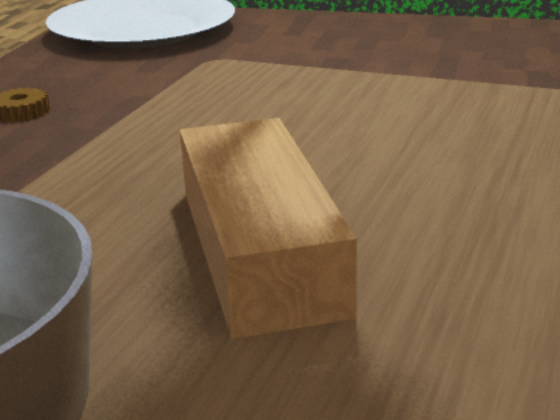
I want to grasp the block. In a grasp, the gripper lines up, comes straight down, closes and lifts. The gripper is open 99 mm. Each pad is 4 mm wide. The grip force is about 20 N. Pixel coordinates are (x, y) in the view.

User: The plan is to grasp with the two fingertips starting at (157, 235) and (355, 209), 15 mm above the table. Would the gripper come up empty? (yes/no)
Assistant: no
